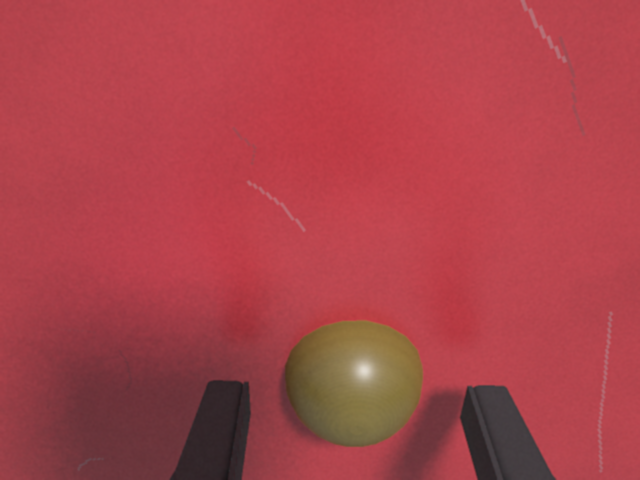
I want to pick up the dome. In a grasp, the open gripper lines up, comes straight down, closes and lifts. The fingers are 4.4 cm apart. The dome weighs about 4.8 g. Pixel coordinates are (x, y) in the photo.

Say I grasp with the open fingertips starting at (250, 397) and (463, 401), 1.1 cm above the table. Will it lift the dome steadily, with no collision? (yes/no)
no
